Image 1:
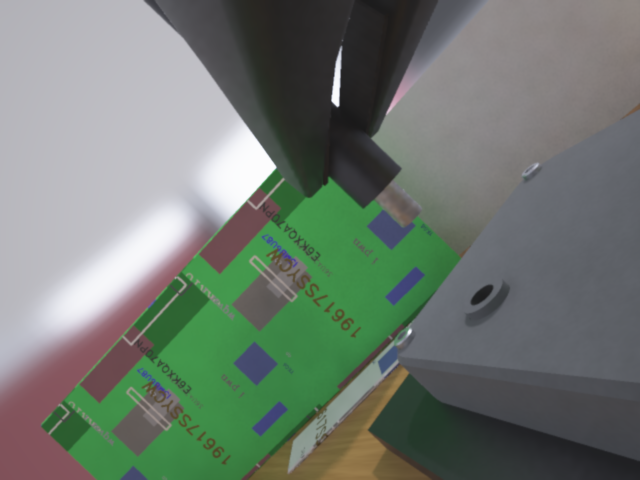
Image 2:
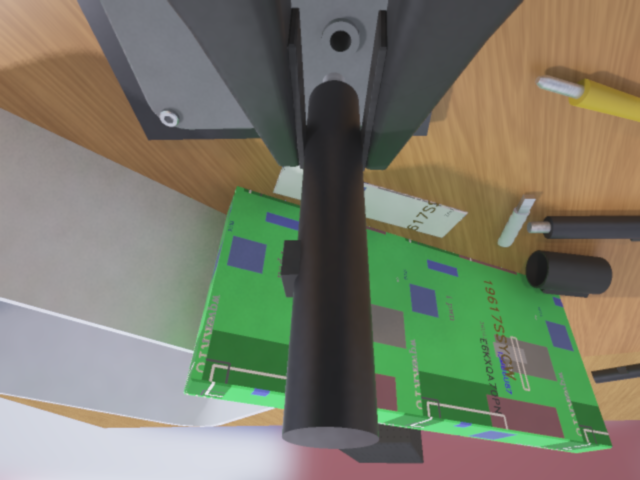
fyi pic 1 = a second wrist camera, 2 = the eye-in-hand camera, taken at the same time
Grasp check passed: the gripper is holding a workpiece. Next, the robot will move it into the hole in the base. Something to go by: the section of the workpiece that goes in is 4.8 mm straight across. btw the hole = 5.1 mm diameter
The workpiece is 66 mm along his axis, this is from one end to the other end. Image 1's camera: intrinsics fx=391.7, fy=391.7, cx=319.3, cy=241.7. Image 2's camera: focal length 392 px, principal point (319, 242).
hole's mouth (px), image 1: (481, 294)
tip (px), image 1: (412, 218)
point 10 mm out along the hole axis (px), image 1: (440, 255)
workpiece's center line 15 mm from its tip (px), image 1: (350, 158)
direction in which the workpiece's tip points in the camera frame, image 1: [0.73, 0.68, 0.04]
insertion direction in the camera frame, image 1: [0.72, 0.69, 0.01]
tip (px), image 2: (333, 83)
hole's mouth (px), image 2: (340, 41)
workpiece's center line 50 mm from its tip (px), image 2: (331, 299)
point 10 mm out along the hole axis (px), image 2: (339, 64)
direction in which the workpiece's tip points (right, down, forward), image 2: [0.03, -0.79, 0.62]
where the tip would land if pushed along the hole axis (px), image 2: (336, 38)
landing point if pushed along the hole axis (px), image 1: (487, 290)
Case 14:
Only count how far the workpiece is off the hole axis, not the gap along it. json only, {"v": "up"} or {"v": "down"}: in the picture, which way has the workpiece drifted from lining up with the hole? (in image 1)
{"v": "up"}
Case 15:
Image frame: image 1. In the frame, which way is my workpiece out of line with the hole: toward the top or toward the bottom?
top
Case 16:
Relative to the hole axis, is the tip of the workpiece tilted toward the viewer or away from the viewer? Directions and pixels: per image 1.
away
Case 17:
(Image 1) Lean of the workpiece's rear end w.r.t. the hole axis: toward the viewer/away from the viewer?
toward
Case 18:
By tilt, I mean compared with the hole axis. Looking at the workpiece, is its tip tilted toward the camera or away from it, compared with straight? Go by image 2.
away
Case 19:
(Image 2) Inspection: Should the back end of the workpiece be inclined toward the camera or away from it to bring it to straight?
The back end should be inclined 2° away from the camera.
